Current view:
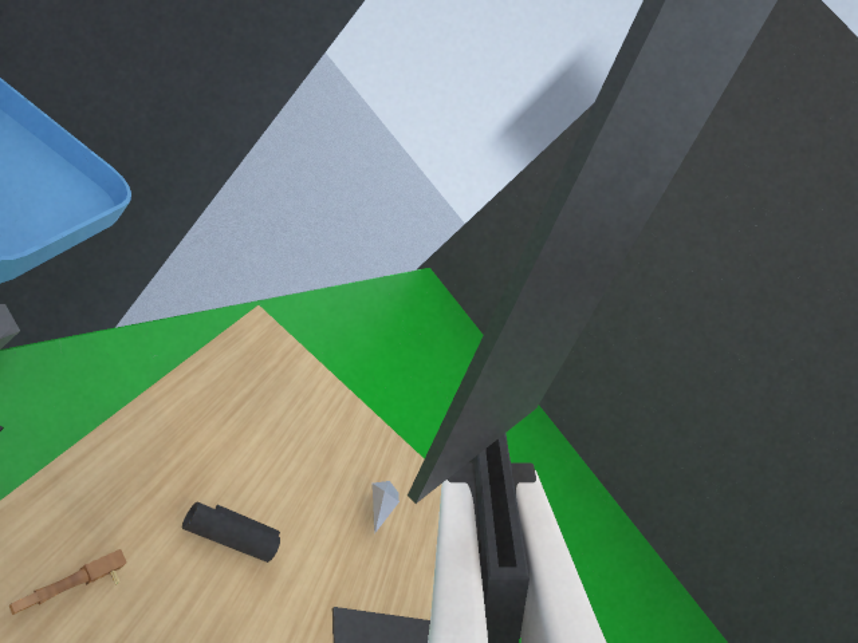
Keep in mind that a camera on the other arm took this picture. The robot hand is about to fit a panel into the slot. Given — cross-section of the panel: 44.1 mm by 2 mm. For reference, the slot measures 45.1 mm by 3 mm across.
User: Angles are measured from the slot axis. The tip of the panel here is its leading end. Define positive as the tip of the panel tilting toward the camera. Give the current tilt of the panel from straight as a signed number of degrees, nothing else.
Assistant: 3
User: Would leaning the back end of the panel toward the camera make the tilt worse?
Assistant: No
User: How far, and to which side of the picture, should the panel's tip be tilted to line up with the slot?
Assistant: 19° to the right
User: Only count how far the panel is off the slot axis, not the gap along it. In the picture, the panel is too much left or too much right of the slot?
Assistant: Too much left
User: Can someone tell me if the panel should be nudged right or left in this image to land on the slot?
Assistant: It should be nudged right.
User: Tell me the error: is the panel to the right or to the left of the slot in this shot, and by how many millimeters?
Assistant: To the left, 2.8 millimeters
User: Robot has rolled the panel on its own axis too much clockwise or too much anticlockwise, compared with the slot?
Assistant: clockwise
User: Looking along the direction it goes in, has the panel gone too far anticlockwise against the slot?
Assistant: No
